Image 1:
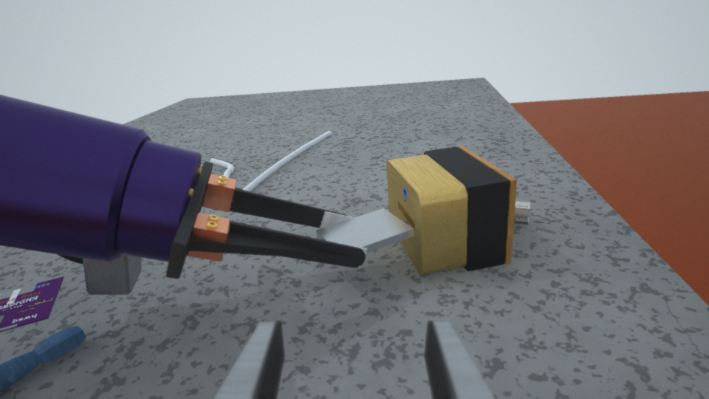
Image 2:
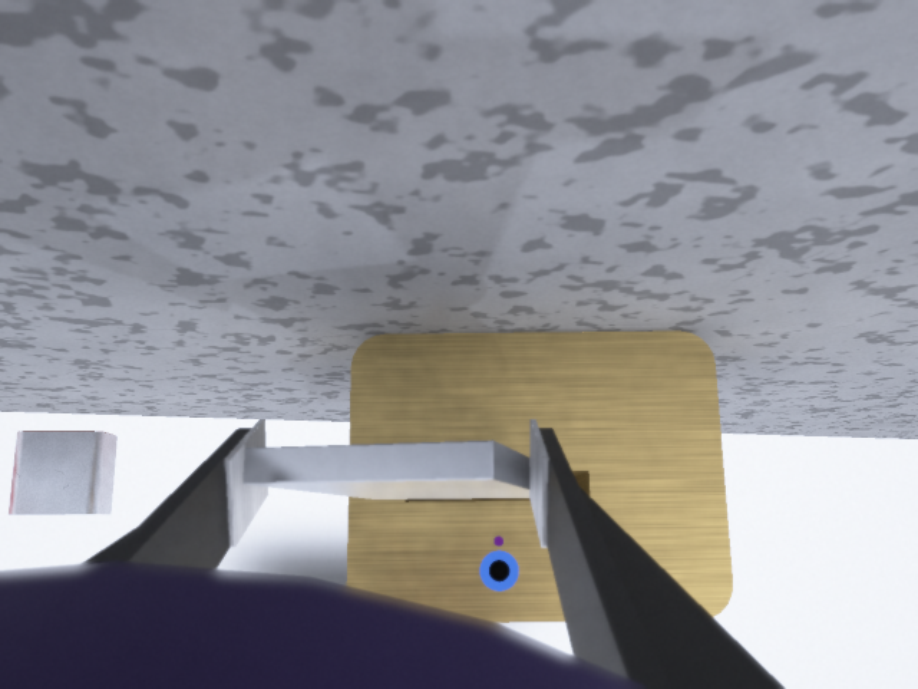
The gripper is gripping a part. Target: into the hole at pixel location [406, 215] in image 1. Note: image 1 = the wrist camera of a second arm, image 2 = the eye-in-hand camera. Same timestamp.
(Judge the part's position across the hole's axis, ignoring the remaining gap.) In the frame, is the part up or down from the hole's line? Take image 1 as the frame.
It's down from the line in the frame.
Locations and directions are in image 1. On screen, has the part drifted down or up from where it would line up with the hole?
Down
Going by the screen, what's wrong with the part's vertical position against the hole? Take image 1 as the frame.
It's low
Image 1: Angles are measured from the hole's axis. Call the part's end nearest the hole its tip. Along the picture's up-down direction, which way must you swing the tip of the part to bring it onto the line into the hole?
Downward
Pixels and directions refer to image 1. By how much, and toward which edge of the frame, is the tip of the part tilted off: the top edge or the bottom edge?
8° toward the top edge
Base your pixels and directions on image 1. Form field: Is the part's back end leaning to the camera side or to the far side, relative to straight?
The back end leans 14° to the camera side.
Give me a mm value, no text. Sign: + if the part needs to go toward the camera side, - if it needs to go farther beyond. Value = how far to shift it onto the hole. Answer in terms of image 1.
-6.4
